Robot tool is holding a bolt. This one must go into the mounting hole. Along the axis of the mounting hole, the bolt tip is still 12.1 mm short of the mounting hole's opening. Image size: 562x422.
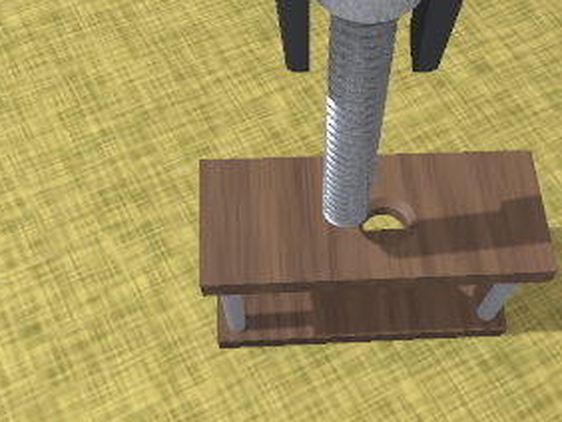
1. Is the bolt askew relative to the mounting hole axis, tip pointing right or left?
Right
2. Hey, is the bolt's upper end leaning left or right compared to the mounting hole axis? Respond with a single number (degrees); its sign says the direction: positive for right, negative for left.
-2.3
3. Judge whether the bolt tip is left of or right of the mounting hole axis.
Left
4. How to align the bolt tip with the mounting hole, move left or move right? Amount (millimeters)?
10 mm right
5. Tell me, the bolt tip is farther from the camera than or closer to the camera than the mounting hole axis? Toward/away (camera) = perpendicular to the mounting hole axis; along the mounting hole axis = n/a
Closer
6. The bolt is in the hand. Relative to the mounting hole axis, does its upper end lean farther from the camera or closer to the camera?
Farther
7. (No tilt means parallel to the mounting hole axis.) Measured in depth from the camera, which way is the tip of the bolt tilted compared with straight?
Toward the camera
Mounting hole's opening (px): (387, 221)
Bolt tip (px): (345, 209)
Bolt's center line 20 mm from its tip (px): (353, 129)
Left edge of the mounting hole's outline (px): (364, 217)
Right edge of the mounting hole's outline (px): (409, 225)
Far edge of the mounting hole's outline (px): (390, 202)
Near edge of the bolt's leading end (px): (341, 228)
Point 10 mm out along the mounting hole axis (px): (394, 192)
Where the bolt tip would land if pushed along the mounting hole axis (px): (340, 244)
